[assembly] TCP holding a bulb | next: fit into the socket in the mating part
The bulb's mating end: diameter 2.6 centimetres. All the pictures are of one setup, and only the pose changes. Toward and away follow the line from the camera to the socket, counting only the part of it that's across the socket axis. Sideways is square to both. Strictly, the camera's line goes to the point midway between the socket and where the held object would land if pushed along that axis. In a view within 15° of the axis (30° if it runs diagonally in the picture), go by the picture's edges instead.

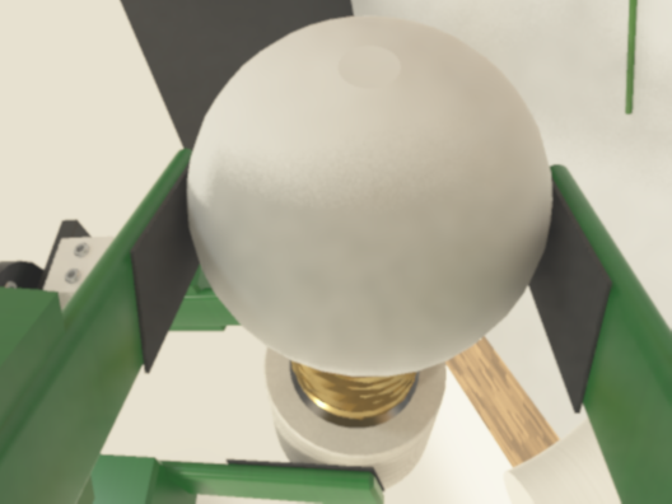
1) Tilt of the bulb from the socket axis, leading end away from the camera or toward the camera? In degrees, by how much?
0°

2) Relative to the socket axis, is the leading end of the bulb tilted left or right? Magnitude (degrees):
0°

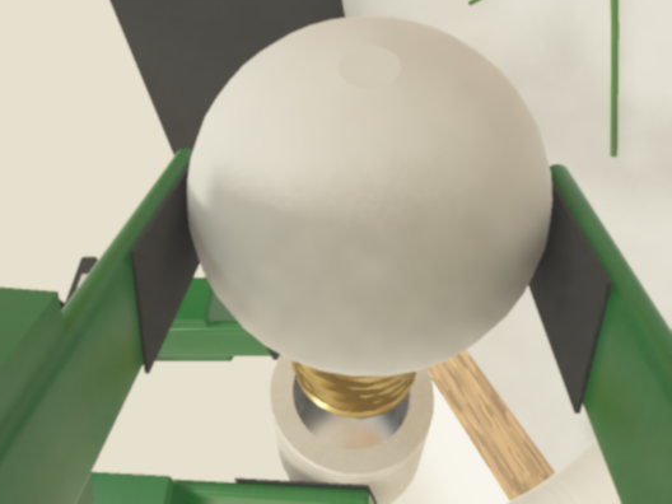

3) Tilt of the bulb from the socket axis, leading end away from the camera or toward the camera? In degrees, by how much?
away, 3°

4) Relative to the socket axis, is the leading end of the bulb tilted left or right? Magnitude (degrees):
0°

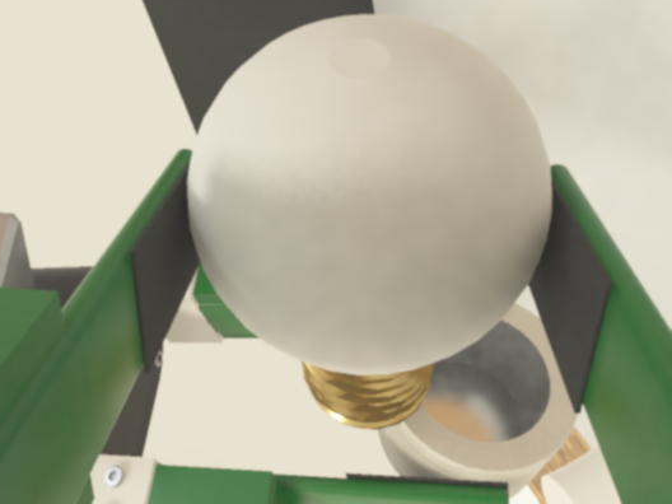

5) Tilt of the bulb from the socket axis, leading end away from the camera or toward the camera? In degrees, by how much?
toward, 2°

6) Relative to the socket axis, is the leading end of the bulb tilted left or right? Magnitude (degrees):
right, 3°

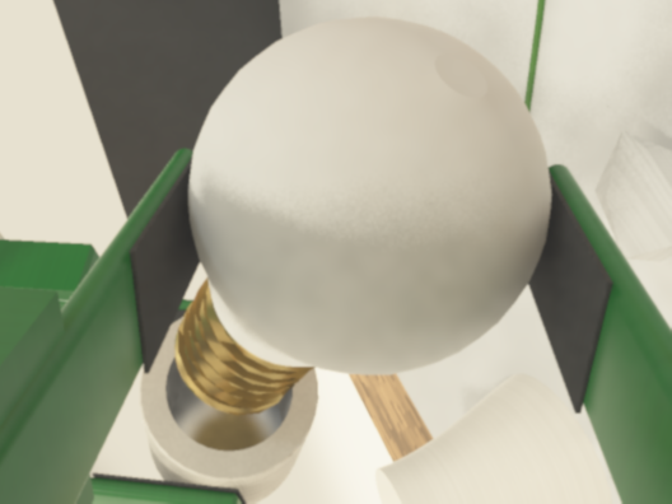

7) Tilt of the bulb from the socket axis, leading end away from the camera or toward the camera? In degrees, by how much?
toward, 3°

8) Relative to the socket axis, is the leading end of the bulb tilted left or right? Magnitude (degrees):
left, 16°

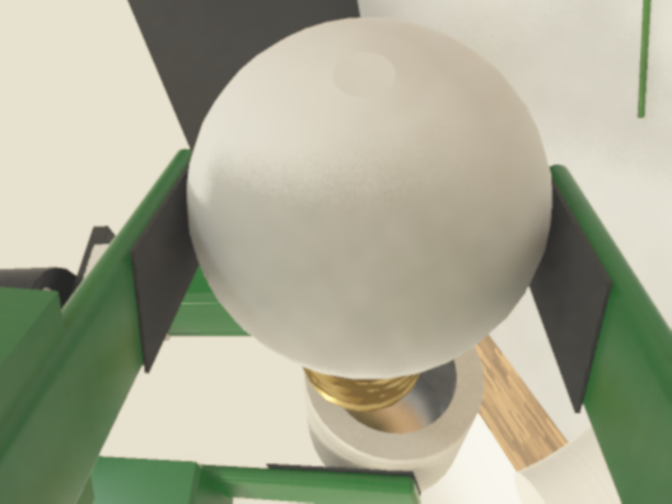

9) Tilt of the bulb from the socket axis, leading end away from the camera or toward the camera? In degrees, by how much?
away, 2°

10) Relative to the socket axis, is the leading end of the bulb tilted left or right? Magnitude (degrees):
right, 1°

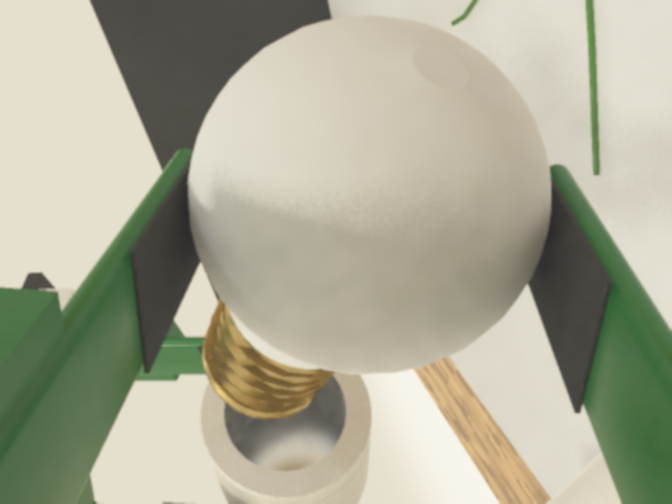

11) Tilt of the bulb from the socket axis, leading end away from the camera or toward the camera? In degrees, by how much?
away, 7°

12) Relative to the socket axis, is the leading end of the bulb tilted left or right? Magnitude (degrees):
left, 19°

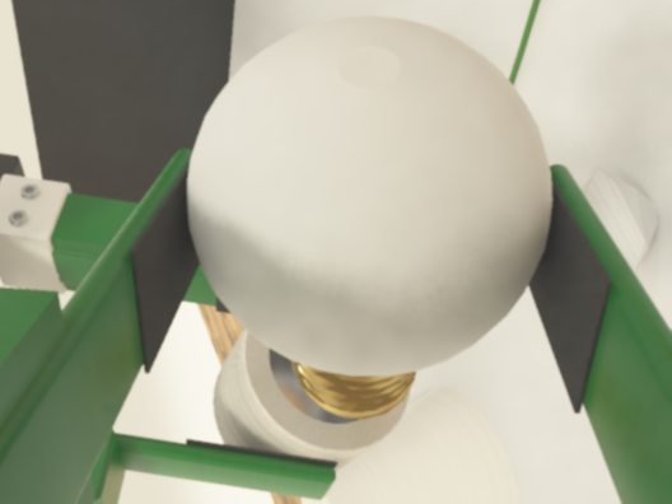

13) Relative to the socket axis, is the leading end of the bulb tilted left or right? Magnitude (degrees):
right, 16°

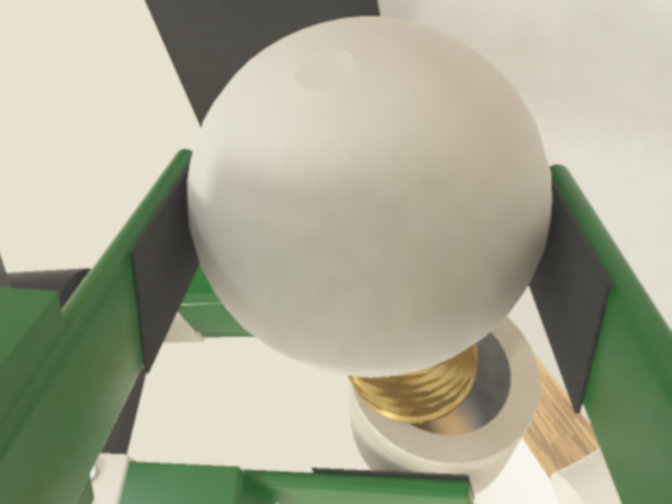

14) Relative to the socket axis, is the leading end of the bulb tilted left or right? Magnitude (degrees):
right, 10°
